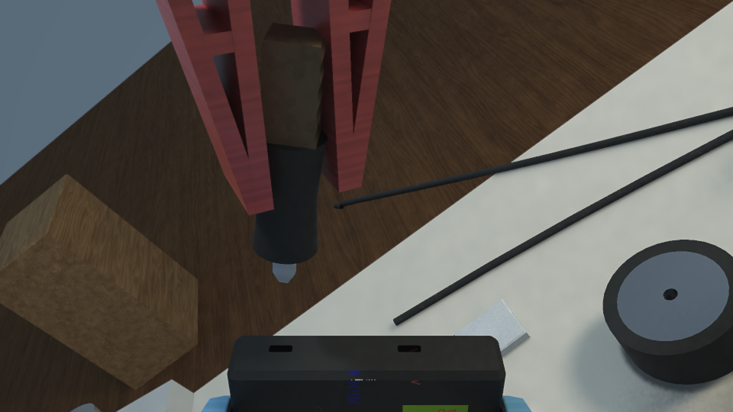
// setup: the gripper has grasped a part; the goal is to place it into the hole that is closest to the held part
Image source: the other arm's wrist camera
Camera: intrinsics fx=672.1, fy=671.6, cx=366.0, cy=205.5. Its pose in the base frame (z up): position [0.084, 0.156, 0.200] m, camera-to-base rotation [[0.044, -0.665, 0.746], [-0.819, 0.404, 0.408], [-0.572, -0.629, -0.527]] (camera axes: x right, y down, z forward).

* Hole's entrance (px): (280, 348)
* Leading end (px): (283, 281)
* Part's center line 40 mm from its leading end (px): (293, 93)
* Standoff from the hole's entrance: 14 mm
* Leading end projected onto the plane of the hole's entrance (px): (288, 336)

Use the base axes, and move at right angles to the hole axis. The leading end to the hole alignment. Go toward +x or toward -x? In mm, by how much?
-x, 4 mm

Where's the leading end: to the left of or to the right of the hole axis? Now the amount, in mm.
Right, 2 mm

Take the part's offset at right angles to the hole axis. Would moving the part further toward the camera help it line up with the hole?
Yes

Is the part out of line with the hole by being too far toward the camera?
No

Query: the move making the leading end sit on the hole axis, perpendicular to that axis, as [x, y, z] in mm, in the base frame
[-3.6, 0.4, 1.1]

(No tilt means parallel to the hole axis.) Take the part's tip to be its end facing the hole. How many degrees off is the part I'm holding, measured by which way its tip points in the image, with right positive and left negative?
-6°

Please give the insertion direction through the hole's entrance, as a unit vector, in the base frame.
[-0.17, 0.56, -0.81]

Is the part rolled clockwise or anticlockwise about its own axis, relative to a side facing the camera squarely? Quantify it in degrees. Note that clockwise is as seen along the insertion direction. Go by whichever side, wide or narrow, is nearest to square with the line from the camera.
Clockwise, 8°

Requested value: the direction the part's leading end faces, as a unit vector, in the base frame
[-0.13, 0.65, -0.75]

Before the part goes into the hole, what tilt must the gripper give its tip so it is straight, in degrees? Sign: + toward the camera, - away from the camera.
+4°

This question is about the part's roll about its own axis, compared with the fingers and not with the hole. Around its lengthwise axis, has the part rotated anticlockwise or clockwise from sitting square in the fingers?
Clockwise
